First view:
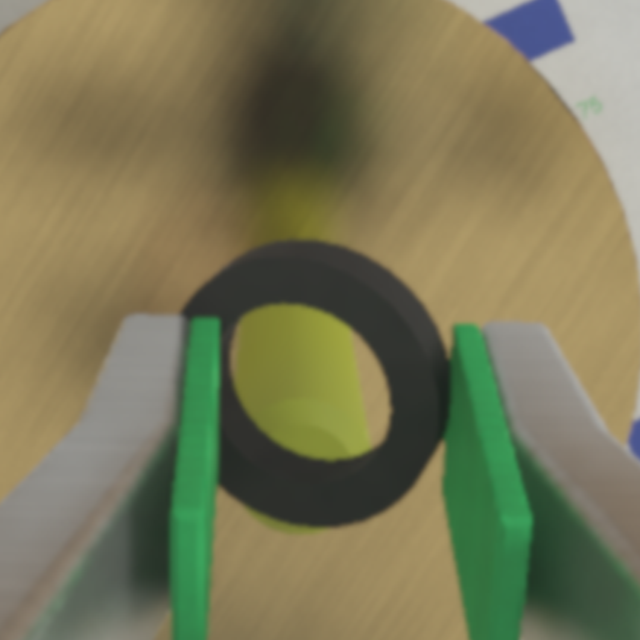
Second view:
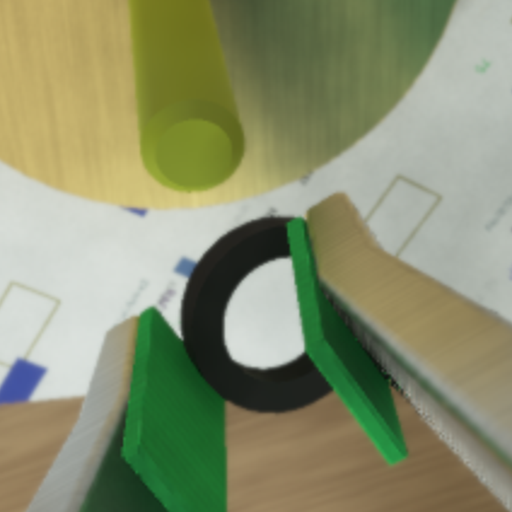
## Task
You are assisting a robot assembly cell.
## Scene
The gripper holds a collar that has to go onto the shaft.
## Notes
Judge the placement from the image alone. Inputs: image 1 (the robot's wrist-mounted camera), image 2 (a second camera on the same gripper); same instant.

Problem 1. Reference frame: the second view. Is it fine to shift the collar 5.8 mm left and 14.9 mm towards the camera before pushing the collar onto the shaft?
Not yet. Tilt the collar's back end 16 degrees left and 14 degrees away from the camera, pivoting on its leading end. Then make that move, and push it straight on.
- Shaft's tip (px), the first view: (301, 474)
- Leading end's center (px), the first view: (316, 373)
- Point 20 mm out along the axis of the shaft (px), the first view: (306, 559)
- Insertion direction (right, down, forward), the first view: [0.00, -0.20, 0.98]
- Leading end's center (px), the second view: (270, 308)
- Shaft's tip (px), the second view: (193, 154)
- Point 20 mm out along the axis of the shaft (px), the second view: (207, 233)
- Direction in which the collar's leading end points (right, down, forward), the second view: [-0.32, -0.20, 0.93]
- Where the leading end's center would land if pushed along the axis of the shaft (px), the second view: (253, 235)
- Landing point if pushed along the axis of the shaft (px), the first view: (311, 319)
